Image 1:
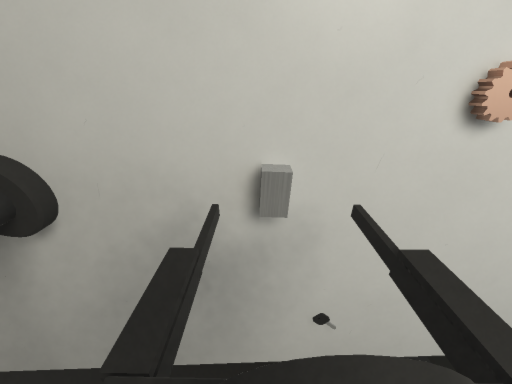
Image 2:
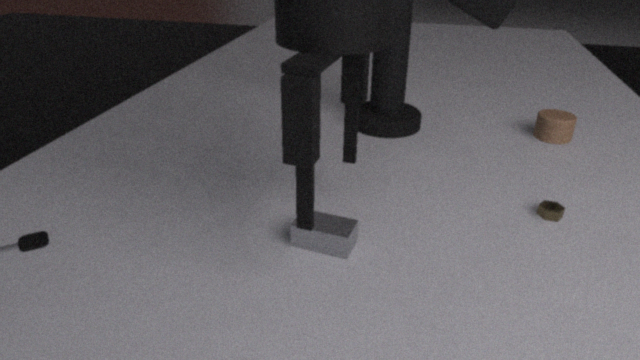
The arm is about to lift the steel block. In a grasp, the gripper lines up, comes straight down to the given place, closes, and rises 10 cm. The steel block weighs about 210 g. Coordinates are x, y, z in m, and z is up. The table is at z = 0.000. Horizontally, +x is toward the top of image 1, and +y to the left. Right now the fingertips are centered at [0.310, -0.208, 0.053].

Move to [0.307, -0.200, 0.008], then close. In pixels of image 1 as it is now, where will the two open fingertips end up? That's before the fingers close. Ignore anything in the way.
[220, 188] and [324, 188]

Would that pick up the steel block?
Yes

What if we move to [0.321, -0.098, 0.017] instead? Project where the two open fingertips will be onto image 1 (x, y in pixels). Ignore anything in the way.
[107, 178] and [218, 178]

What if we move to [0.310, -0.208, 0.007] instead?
[227, 184] and [332, 184]

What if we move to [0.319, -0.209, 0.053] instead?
[220, 199] and [355, 200]
